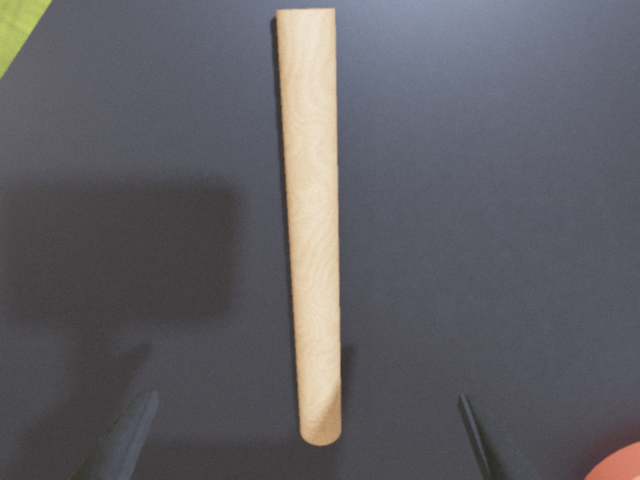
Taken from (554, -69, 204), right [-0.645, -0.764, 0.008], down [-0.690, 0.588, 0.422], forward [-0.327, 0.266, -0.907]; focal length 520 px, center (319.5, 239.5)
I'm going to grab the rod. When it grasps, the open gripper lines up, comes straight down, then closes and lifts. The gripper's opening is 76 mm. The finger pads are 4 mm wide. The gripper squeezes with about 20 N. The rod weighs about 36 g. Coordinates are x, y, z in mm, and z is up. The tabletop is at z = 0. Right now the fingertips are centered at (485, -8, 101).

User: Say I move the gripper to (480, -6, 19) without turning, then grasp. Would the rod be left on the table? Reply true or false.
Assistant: true

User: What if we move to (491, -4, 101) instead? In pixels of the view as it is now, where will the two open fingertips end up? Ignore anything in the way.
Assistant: (126, 391) and (428, 394)
